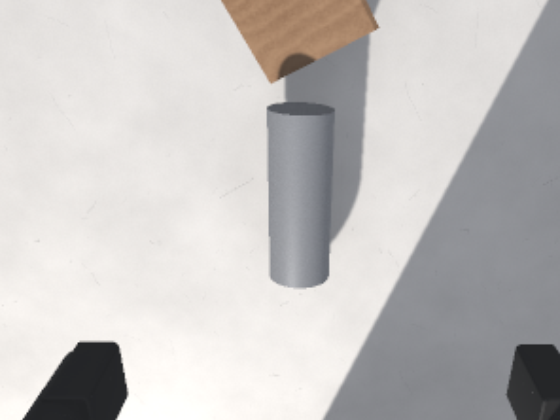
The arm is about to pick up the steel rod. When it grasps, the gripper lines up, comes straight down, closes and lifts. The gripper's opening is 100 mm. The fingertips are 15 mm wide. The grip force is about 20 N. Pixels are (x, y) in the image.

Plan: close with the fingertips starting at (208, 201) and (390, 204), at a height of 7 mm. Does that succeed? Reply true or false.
true
